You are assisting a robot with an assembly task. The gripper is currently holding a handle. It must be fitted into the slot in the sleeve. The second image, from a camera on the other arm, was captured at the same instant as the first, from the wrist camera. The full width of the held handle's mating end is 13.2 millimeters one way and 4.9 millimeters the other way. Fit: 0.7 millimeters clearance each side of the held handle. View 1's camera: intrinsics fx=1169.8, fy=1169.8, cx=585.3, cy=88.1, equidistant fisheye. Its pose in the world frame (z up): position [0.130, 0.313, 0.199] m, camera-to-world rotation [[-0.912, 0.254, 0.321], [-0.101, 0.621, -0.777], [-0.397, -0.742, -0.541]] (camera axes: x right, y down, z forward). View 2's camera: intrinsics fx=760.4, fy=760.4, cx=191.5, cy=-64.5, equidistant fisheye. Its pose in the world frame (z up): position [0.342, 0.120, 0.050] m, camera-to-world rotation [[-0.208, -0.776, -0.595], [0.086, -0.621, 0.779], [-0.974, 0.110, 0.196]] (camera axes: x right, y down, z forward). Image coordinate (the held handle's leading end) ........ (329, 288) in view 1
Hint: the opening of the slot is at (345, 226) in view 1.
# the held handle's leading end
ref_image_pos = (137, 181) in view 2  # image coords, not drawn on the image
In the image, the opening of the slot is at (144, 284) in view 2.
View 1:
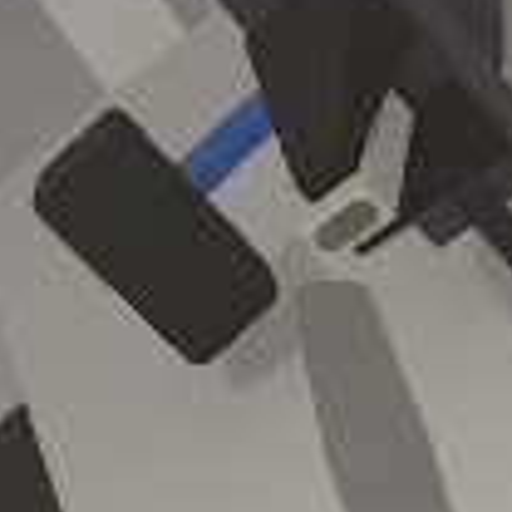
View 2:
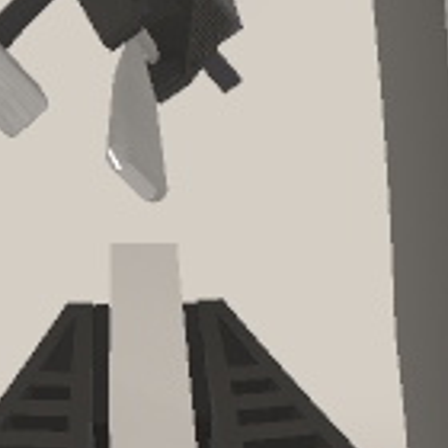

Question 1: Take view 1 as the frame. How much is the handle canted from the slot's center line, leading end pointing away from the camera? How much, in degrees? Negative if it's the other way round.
14
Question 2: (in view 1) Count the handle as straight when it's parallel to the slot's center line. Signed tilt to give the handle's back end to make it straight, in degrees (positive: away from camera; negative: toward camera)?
+14°
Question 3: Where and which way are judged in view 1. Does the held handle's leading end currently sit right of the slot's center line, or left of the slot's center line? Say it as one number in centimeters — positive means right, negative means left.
-0.03
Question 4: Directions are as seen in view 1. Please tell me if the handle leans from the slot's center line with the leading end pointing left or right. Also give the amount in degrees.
10° left
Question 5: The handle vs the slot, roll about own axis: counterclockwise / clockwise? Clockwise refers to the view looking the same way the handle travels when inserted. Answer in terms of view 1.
Clockwise
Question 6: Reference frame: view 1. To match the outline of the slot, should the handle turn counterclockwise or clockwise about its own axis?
Counterclockwise
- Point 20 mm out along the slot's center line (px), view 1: (333, 279)
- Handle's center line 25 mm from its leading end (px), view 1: (345, 343)
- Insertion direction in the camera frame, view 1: [-0.07, -0.34, 0.94]
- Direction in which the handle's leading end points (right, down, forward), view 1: [-0.30, -0.16, 0.94]
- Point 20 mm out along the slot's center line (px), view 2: (141, 197)
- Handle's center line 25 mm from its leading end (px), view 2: (135, 136)
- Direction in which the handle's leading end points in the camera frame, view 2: [0.08, 0.05, -1.00]
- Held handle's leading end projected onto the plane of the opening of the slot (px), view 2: (140, 286)
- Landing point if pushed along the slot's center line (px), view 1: (345, 223)
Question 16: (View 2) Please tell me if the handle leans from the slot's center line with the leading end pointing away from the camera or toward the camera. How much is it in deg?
17° toward
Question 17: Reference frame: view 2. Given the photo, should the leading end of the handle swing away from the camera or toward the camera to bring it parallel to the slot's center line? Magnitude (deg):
17° away
